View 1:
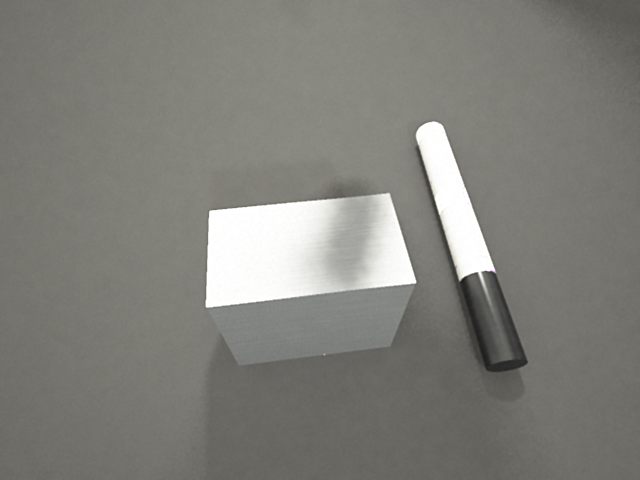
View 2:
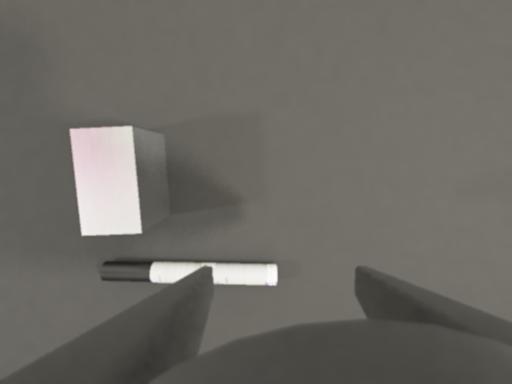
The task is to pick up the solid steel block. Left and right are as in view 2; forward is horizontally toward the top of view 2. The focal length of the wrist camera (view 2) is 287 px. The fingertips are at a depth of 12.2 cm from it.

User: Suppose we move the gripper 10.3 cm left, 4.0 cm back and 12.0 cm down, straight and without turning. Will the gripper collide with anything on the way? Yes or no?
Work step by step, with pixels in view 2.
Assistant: Path of the gripper's tip: (284, 280) to (152, 265)
Height above the table: 11.6 cm to -0.4 cm
After 13.6 cm, a finger hits the marker at (123, 274).
Answer: Yes

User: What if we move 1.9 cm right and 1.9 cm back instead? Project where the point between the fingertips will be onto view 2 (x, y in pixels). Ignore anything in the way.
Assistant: (326, 323)

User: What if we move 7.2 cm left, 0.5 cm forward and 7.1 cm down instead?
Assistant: (167, 227)
